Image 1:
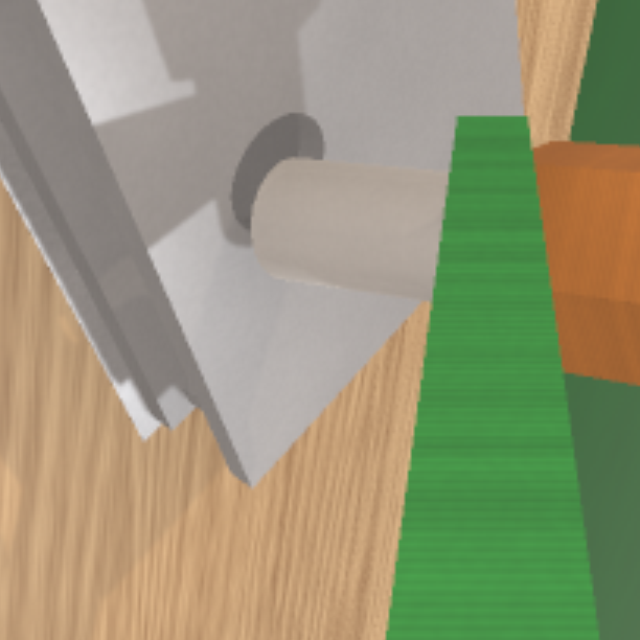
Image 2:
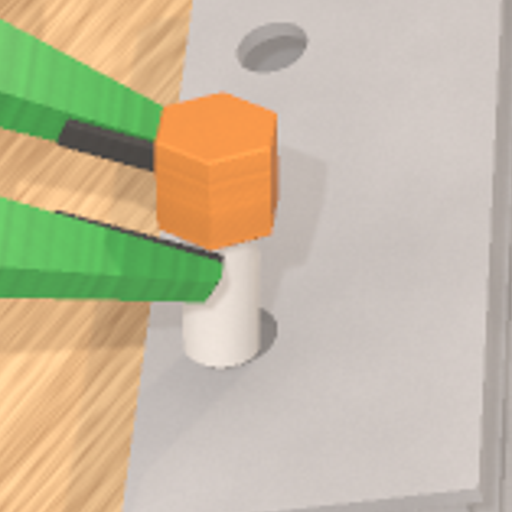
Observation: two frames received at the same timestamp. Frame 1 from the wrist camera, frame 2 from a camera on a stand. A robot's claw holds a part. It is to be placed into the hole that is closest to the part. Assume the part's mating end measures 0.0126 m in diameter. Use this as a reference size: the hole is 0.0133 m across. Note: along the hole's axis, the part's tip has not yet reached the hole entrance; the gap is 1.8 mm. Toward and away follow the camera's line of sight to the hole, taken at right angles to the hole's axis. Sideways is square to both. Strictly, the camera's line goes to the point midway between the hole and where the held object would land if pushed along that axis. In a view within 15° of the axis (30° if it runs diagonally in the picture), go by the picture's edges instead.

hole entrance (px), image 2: (239, 335)
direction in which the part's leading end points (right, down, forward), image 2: [-0.10, 0.81, 0.58]

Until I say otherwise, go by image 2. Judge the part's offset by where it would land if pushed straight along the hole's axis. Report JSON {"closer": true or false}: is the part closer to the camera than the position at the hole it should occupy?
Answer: {"closer": true}

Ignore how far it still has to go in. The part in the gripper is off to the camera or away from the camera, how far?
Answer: To the camera, 3 mm.
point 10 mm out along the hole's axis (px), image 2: (223, 297)
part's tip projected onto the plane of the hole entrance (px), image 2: (224, 354)
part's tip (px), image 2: (221, 347)
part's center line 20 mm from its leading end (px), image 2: (219, 251)
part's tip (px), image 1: (285, 217)
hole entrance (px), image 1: (279, 173)
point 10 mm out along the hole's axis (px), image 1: (352, 210)

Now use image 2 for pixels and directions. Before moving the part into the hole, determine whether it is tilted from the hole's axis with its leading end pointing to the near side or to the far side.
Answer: near side
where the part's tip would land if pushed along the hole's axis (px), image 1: (273, 210)
